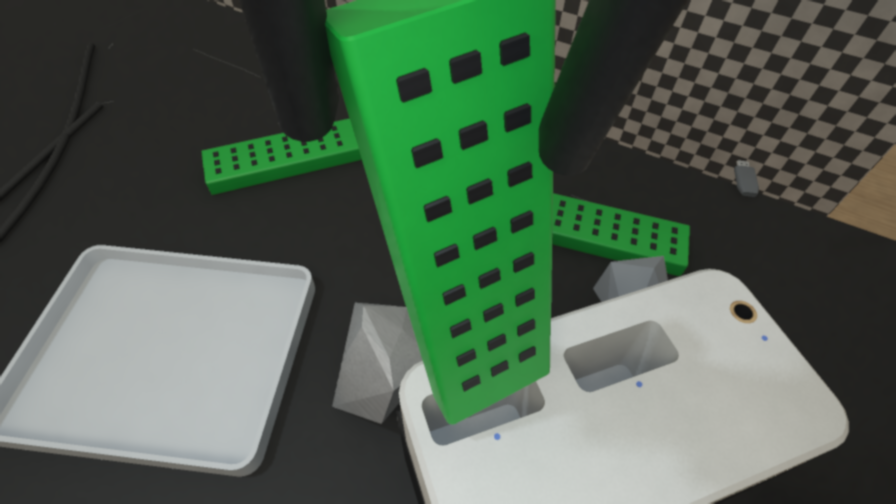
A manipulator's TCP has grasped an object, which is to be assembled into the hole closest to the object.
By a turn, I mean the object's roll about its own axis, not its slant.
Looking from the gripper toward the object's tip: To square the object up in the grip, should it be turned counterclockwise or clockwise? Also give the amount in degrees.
clockwise, 29 deg
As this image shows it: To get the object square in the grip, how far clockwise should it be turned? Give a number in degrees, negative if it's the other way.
29
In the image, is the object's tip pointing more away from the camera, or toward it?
away
